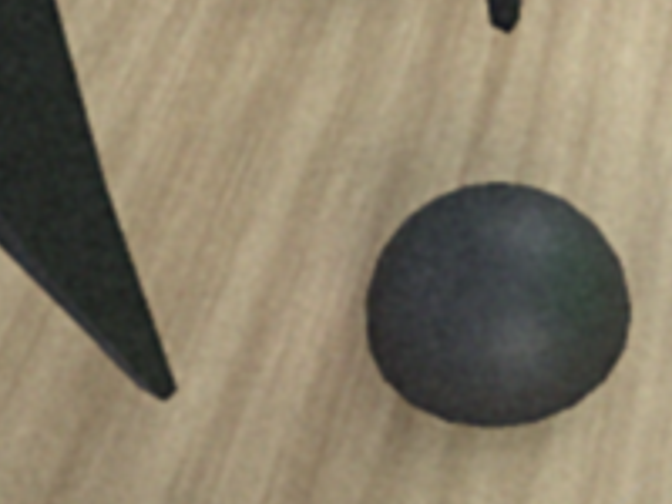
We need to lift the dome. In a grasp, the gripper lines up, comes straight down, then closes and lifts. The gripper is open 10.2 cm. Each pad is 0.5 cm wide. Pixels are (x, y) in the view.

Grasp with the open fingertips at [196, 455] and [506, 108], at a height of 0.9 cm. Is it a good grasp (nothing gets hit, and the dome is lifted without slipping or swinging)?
No
